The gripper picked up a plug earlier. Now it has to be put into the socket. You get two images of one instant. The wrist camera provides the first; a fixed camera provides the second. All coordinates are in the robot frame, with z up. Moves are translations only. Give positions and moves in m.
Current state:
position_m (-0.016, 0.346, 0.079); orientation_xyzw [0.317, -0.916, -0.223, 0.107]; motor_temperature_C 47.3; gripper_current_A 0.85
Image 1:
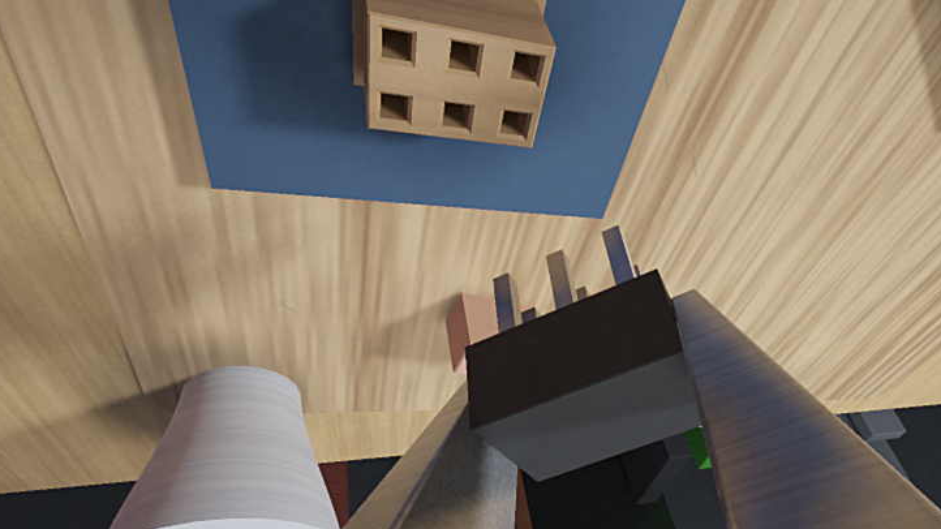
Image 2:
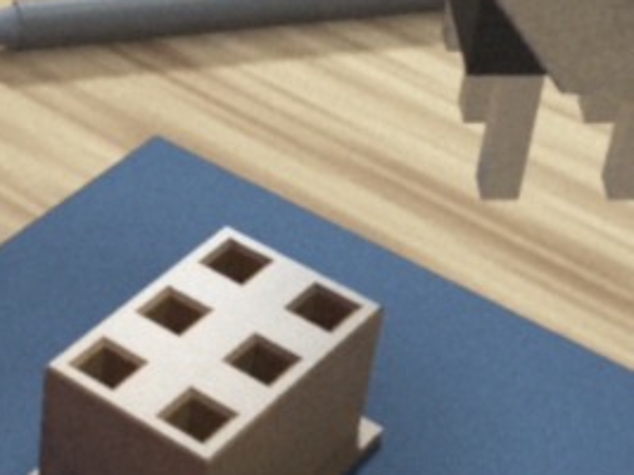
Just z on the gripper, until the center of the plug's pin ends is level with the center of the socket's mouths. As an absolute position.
(-0.016, 0.346, 0.050)
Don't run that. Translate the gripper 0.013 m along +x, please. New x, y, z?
(-0.003, 0.346, 0.079)
